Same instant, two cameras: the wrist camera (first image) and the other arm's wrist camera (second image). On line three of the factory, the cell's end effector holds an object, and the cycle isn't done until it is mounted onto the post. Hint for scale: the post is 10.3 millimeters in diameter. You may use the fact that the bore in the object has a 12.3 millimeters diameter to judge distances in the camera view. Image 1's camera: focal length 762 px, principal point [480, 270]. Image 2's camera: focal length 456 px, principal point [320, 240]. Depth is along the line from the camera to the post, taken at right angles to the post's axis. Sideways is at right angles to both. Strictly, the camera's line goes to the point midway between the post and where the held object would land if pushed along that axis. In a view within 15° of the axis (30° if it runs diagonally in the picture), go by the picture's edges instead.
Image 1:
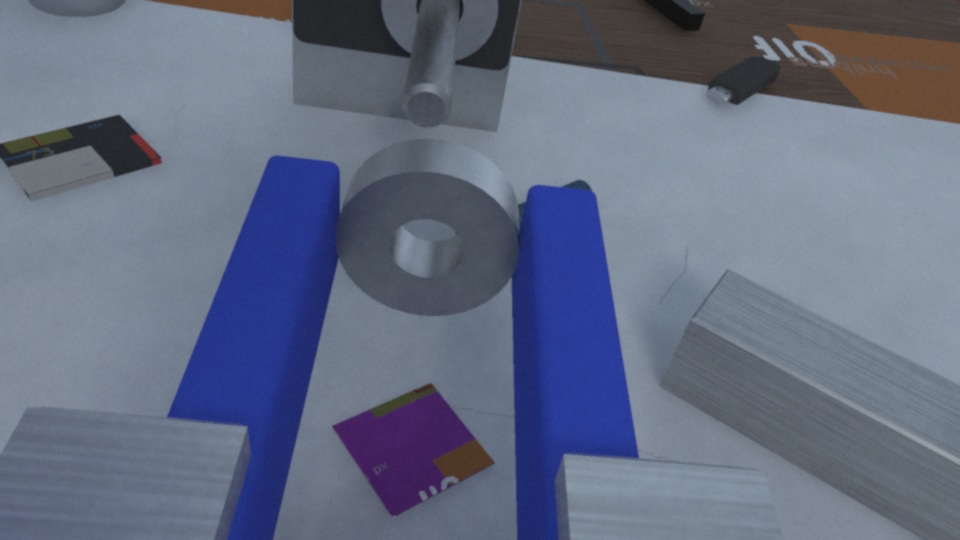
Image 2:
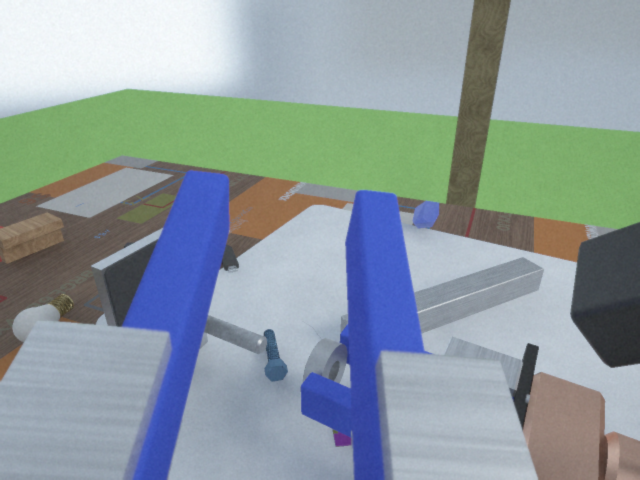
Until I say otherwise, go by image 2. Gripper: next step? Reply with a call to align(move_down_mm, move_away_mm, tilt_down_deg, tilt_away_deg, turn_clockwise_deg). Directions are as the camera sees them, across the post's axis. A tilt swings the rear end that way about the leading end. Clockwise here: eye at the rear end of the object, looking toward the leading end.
align(1.3, -3.7, -1, 1, 0)
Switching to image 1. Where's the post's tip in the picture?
[426, 108]
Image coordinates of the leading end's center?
[432, 213]
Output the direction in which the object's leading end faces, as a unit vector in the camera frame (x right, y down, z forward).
[0.04, -0.64, 0.77]
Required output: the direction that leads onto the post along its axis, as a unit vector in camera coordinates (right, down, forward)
[0.01, -0.65, 0.76]
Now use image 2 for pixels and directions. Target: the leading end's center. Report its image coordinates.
[317, 365]
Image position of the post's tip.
[263, 346]
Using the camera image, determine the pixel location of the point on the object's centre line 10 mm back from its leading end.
[333, 371]
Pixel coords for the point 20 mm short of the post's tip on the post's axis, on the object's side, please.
[293, 358]
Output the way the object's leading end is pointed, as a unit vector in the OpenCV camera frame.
[-0.86, -0.23, 0.45]
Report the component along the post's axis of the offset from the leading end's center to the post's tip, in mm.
33.1 mm
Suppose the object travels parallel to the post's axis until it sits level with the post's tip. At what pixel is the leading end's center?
[266, 345]
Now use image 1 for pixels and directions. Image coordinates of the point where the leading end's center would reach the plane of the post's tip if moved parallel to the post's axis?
[441, 118]
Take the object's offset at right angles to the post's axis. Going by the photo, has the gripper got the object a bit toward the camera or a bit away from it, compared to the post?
A bit away from the camera, 1.9 mm.
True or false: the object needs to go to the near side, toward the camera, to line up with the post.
True
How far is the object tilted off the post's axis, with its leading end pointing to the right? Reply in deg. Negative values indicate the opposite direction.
1
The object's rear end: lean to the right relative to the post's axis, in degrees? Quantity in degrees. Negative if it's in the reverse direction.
-1
